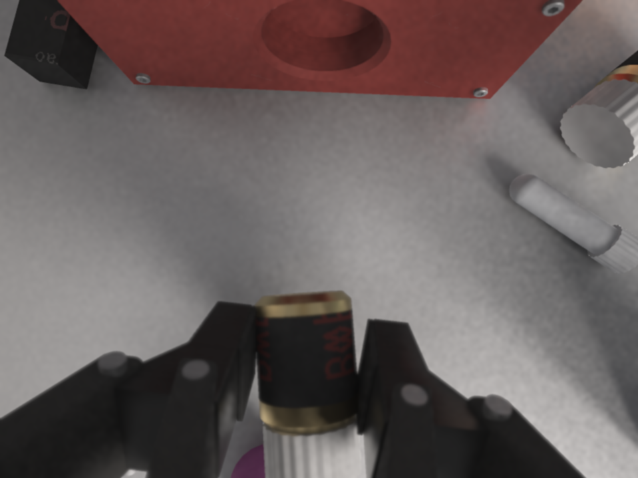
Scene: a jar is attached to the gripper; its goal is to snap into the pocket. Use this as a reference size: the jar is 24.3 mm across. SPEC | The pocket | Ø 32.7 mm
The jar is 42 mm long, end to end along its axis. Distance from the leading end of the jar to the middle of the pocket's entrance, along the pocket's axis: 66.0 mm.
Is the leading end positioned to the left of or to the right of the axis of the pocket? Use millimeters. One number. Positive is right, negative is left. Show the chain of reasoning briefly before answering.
Leading end at (302, 293), pocket at (322, 46)
Gap along the axis ≈ 66.0 mm
Pushed straight in, it lands at (313, 47)
Its miss has a component of 8.8 px left
Scale that way ≈ 3.71 px/mm
Offset = 8.8 / 3.71 = 2.4 mm
Answer: -2.4
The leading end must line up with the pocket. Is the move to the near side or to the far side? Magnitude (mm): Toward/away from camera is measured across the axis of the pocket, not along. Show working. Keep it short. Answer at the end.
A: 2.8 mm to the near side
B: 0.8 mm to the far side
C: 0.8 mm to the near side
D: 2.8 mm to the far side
Leading end at (302, 293), pocket at (322, 46)
Gap along the axis ≈ 66.0 mm
Pushed straight in, it lands at (313, 47)
Its miss has a component of 1.8 px to the far side
Scale that way ≈ 2.18 px/mm
Offset = 1.8 / 2.18 = 0.8 mm
Answer: C
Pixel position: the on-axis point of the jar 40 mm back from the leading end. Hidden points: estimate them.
(313, 460)
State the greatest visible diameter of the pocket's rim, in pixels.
123 px
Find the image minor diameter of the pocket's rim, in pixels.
73 px
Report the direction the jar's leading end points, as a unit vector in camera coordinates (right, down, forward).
[-0.07, -0.99, 0.11]
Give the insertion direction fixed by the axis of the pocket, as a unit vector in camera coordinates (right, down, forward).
[0.04, -0.99, 0.11]
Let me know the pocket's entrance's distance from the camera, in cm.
11.9 cm
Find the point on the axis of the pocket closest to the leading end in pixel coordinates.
(311, 293)
